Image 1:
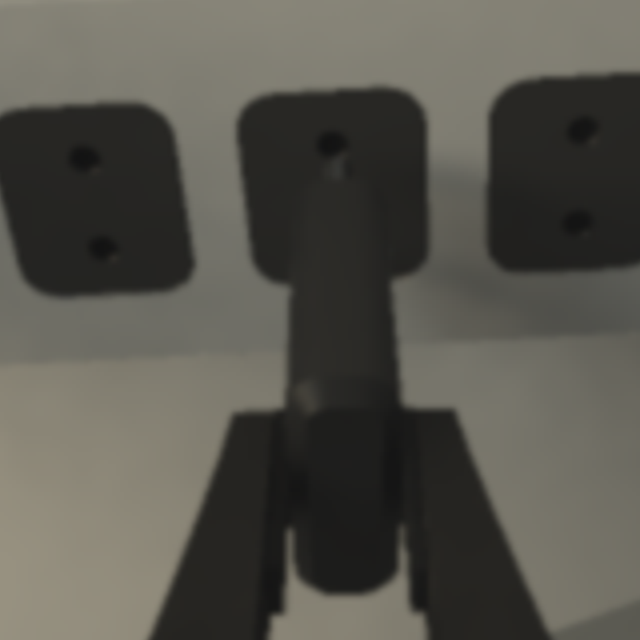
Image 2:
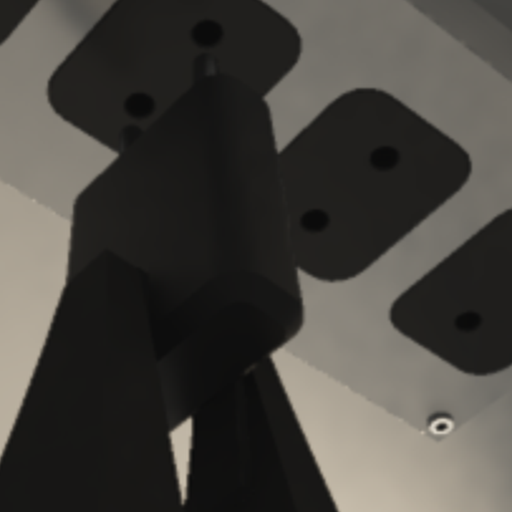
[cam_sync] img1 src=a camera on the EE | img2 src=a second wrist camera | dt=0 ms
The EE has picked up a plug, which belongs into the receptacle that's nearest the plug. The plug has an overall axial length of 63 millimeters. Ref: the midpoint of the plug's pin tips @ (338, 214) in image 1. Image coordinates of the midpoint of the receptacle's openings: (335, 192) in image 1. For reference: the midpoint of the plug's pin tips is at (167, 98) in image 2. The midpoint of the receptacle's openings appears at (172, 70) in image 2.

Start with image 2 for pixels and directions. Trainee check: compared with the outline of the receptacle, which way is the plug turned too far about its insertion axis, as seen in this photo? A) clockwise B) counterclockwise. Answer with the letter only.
A
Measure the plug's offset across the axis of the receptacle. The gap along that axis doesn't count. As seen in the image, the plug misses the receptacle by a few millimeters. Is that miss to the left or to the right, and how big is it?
To the left, 1.0 mm
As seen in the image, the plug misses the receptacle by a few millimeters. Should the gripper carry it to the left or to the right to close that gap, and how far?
To the right, 1.0 mm
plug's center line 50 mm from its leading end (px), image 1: (343, 429)
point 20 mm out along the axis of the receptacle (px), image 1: (336, 259)
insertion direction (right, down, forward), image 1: [0.00, -0.51, 0.86]
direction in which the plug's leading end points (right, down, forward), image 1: [0.00, -0.51, 0.86]
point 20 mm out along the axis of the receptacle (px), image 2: (174, 136)
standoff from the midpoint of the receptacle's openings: 8.4 mm
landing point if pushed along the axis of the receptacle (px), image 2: (167, 72)
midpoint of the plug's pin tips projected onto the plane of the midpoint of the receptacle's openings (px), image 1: (338, 188)
